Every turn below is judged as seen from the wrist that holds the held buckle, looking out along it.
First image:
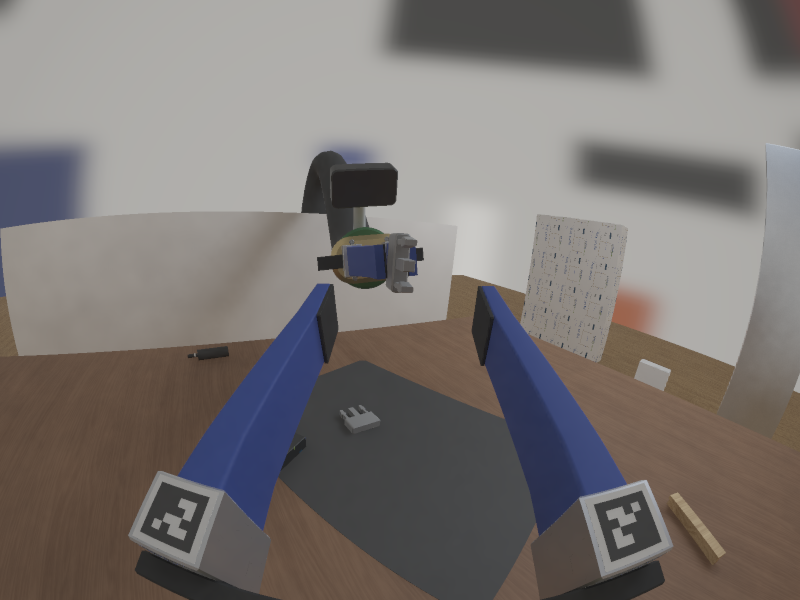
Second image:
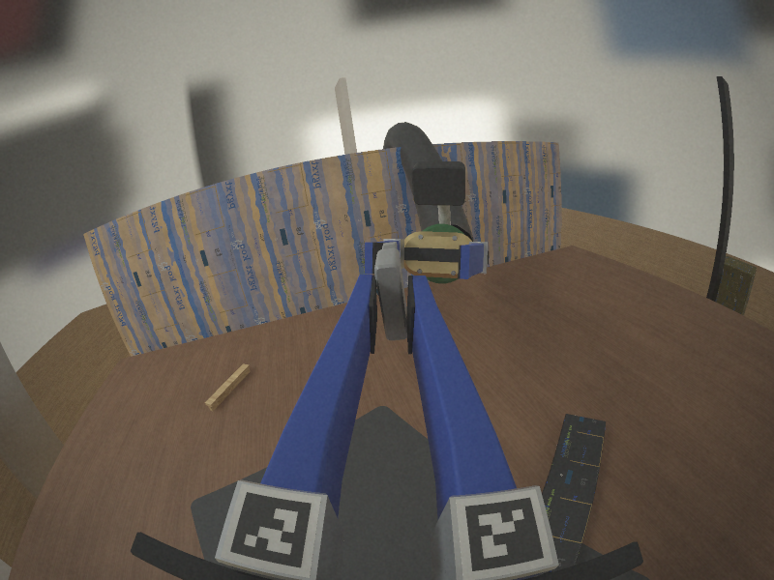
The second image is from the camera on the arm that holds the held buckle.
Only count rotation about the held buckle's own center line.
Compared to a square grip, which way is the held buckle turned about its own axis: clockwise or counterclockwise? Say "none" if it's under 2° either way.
counterclockwise
